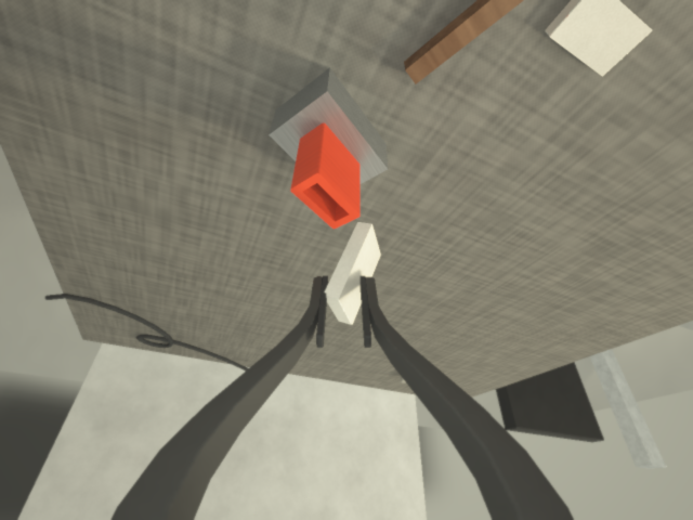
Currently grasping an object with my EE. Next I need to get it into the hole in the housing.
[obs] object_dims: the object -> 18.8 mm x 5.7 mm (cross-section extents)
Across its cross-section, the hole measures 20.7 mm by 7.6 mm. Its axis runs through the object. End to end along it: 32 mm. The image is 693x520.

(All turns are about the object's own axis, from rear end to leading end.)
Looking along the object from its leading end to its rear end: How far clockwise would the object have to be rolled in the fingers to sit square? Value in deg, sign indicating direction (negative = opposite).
-16

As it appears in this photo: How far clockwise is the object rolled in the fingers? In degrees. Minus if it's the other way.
-16
